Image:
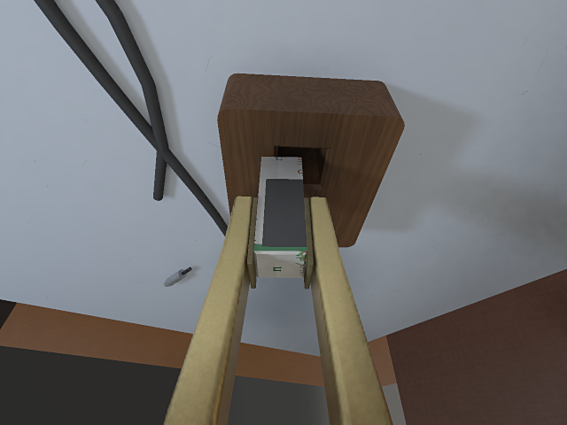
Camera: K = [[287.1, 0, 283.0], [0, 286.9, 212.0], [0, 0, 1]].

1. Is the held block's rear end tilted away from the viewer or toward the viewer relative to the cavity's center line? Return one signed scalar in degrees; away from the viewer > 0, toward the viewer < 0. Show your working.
Tip at (281, 171)
50 mm back along its center line: (280, 258)
If it were straight, that would be at (280, 258)
The difference has a component of 0.0 px toward the viewer
At about 1.4 px/mm, that's 0.0 / 1.4 = 0.0 mm
Its rear end leans asin(0.0 / 50) = 0° that way
Answer: 0

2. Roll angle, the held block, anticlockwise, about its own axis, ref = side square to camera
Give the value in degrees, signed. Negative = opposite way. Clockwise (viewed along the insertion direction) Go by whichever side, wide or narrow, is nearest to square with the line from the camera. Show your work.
Across its tip, its midline runs from (264, 170) to (298, 171)
Square to the camera, that would run from (264, 170) to (298, 171)
So it's rolled about 0°
Answer: 0

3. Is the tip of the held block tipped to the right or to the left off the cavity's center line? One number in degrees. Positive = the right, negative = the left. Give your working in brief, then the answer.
Tip at (281, 171)
50 mm back along its center line: (280, 258)
If it were straight, that would be at (280, 258)
The difference has a component of 0.5 px to the left
At about 2.62 px/mm, that's 0.5 / 2.62 = 0.2 mm
Its rear end leans asin(0.2 / 50) = 0° that way
Answer: 0

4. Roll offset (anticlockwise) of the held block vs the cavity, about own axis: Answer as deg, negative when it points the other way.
+2

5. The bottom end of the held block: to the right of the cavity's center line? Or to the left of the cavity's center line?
Left
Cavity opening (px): (300, 169)
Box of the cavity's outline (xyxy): [276, 149, 327, 187]
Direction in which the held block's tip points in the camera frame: [0.00, -0.76, 0.65]
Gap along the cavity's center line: 1.1 mm
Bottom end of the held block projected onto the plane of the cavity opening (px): (281, 169)
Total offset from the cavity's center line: 9.6 mm
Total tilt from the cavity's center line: 0°
